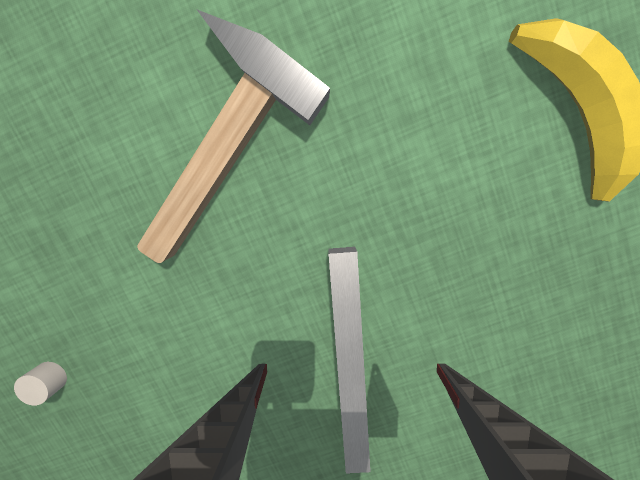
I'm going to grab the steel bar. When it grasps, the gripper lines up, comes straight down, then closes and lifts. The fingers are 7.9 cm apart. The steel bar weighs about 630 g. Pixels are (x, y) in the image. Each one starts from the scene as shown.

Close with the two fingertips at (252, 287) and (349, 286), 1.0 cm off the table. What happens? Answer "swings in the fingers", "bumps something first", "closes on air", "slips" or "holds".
bumps something first

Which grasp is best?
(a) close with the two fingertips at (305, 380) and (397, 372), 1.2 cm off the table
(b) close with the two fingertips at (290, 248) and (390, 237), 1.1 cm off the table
(a)

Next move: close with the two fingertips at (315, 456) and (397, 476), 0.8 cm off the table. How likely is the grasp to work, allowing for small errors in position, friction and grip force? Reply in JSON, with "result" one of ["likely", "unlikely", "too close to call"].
{"result": "unlikely"}

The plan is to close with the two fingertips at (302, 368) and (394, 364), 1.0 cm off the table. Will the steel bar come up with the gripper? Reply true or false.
true

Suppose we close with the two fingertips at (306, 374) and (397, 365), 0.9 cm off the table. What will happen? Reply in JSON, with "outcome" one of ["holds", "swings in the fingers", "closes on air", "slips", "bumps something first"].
{"outcome": "holds"}
